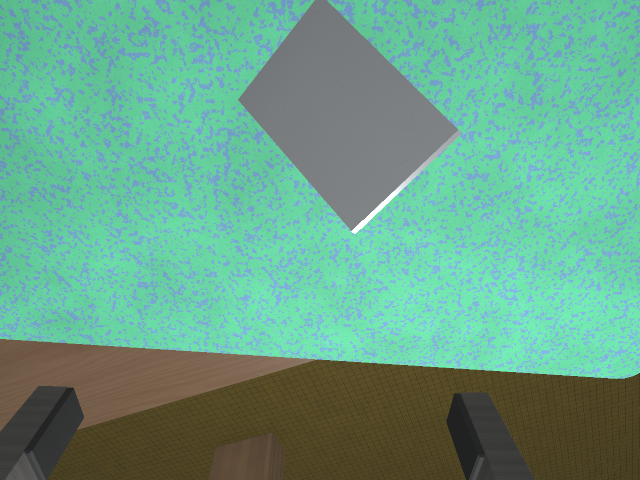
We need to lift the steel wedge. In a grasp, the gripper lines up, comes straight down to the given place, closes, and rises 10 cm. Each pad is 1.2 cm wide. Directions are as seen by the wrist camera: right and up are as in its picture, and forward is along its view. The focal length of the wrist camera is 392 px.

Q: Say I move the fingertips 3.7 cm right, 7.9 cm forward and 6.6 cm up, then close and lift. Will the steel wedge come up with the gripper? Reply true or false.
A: false

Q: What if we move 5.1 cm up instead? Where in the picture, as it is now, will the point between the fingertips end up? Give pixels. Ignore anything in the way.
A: (267, 224)

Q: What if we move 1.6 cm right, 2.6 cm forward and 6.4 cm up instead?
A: (323, 190)
